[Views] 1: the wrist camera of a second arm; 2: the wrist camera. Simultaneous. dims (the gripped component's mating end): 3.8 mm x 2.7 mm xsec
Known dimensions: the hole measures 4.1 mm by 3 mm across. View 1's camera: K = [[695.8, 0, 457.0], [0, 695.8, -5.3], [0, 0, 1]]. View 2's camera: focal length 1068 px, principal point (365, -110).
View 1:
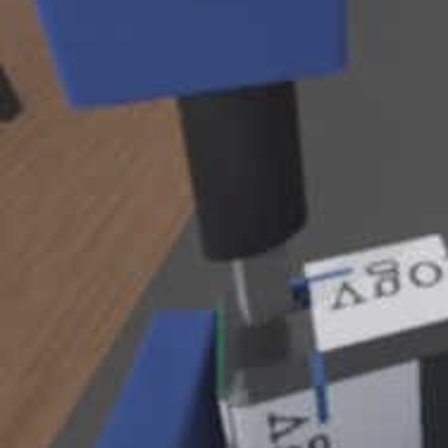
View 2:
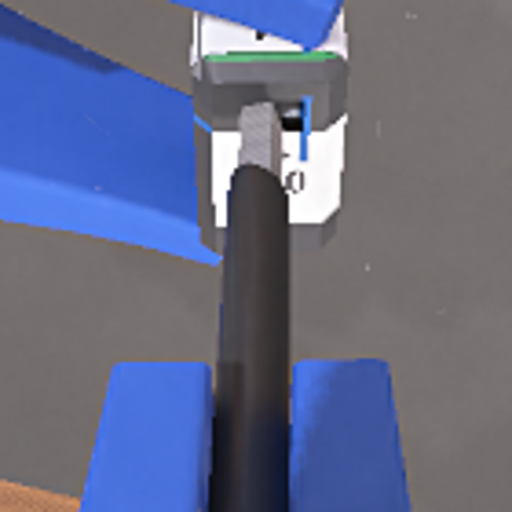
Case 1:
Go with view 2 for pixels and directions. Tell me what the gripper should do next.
Tilt the gripped component's back end 2° to the right, pivoting on its tip. Twist it 17° clockwise, as seen from its back end. Move the gripped component 0.2 cm to the right and 0.2 cm further from the camera. Then guide it straight in.
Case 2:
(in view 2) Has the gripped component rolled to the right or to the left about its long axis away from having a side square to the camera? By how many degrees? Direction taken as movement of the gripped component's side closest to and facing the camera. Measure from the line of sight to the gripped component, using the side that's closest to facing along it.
Hard to tell from this view: somewhere between 34° left and 5° left. I'd look again from closer, or from another side.
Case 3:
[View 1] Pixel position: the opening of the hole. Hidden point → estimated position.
(287, 298)
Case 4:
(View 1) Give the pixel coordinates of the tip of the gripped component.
(266, 307)
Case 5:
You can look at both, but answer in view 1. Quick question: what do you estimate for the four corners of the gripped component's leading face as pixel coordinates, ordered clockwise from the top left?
(239, 306), (281, 287), (294, 308), (250, 329)
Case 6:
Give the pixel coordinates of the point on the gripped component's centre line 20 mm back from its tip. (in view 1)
(240, 109)
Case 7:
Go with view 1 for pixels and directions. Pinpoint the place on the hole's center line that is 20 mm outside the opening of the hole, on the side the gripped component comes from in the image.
(263, 105)
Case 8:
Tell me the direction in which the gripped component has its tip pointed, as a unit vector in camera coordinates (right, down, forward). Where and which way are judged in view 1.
[-0.01, 0.91, 0.41]
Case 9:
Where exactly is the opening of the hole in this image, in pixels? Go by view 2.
(287, 117)
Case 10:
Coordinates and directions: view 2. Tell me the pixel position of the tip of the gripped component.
(262, 118)
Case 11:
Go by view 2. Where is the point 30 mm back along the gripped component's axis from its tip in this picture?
(249, 482)
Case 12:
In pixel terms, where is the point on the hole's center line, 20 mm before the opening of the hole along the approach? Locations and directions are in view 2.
(296, 325)
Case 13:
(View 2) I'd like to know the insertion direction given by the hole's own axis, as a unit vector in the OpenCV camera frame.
[-0.09, -0.60, 0.80]
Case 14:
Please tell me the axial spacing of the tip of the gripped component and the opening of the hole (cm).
0.2 cm
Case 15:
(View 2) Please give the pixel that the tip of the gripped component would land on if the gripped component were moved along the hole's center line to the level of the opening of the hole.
(262, 103)
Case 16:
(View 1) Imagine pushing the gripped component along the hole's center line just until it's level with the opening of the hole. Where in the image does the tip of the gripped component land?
(268, 322)
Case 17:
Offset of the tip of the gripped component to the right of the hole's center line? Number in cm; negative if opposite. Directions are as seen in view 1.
-0.2
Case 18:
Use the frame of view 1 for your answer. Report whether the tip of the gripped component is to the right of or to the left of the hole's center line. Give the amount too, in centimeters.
Left, 0.2 cm
